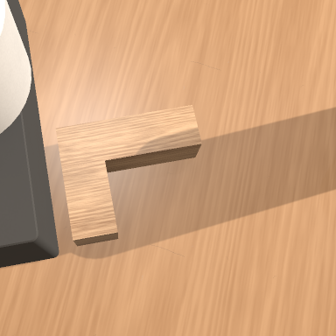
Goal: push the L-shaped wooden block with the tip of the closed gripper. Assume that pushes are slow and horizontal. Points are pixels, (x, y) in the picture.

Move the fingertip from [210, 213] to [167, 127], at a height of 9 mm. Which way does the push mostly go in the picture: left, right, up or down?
up

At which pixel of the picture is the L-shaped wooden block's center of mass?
[115, 163]

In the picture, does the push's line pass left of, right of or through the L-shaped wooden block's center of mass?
Right of it

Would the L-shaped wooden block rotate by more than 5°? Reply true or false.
true
